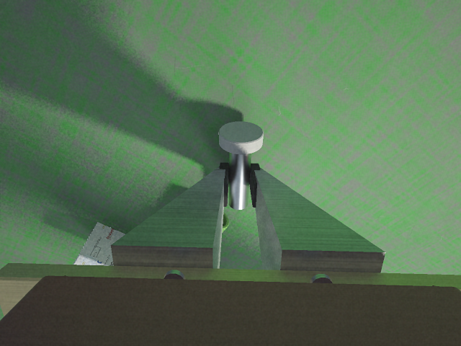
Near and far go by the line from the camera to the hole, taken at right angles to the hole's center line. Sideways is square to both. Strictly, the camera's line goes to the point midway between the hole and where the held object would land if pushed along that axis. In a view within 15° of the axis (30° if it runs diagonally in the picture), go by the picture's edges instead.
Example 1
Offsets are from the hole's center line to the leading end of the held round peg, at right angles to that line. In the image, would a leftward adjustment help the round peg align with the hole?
Yes
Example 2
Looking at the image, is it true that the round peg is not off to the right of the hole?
No
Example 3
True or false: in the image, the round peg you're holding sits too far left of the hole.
False
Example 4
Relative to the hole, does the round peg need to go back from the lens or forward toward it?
Forward toward the lens, 8.8 mm.
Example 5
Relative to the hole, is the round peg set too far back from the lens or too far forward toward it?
Too far back from the lens, 8.8 mm.
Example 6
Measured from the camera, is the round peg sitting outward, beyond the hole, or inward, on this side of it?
Outward
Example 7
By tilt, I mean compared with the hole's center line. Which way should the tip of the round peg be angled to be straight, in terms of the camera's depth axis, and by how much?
Toward the camera, 16.1°
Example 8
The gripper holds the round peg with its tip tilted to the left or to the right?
The tip is tilted to the right.
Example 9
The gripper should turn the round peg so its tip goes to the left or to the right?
So the tip goes to the left.
